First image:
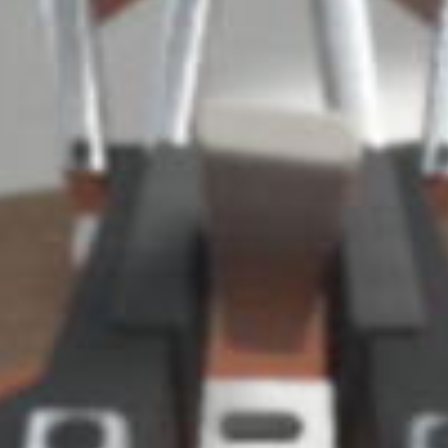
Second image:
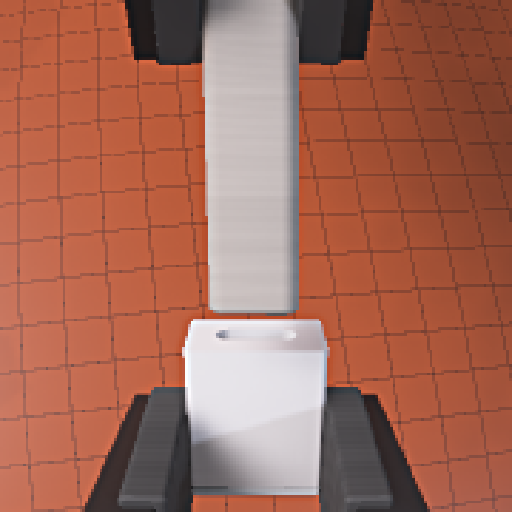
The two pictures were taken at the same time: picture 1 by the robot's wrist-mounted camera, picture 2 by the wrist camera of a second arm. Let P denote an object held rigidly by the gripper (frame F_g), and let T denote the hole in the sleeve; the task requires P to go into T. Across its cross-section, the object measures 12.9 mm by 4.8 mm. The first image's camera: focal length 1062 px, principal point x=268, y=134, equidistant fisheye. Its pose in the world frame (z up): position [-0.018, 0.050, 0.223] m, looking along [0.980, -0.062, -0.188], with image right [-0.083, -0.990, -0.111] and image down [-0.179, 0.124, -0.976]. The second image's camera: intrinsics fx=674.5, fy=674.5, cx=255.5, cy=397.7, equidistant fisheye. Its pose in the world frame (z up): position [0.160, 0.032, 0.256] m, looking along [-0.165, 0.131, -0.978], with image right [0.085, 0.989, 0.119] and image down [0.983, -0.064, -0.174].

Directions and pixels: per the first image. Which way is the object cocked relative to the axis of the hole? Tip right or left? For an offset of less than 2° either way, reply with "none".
none

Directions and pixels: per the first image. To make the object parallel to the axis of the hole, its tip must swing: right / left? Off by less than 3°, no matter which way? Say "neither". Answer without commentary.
neither

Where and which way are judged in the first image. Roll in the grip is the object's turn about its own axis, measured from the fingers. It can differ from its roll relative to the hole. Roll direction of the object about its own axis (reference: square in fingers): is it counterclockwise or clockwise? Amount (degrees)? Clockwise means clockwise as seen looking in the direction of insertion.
clockwise, 7°

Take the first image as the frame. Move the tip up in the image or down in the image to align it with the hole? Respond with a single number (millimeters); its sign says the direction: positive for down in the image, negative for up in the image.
12.3

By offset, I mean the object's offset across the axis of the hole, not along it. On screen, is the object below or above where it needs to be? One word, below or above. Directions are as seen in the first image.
above

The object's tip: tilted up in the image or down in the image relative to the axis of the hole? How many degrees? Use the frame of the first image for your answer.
up, 4°

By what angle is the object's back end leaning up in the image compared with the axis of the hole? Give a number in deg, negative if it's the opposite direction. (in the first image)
-4

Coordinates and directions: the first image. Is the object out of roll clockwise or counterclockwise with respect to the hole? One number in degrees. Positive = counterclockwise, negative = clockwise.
-7
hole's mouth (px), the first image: x=260, y=427
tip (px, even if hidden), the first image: x=263, y=339
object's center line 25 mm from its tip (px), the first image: x=265, y=305
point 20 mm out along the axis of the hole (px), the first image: x=260, y=404
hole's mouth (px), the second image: x=256, y=334
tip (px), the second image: x=254, y=311
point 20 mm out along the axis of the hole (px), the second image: x=256, y=215
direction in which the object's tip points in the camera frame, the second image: [0.01, 0.93, 0.37]
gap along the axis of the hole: 8.1 mm
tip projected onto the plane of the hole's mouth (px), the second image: x=254, y=363
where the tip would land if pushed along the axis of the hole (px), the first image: x=263, y=351

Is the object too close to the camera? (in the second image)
Yes.

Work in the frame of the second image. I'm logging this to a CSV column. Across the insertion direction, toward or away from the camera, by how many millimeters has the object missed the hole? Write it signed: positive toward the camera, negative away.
12.3

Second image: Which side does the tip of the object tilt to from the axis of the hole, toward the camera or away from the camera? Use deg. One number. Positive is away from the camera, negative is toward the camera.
-4

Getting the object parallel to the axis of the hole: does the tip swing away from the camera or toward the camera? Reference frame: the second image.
away
